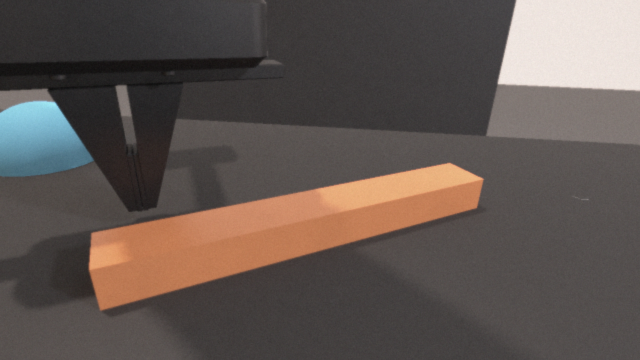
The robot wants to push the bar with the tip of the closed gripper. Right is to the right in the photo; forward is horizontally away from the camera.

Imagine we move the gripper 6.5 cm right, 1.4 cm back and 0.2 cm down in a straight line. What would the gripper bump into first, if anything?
The bar
